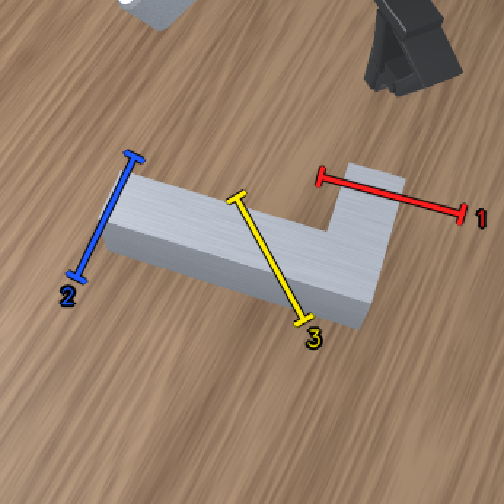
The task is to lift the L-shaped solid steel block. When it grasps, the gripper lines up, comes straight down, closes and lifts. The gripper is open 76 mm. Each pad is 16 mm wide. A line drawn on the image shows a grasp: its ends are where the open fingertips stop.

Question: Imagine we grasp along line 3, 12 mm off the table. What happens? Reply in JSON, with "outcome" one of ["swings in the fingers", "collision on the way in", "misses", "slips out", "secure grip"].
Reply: {"outcome": "swings in the fingers"}
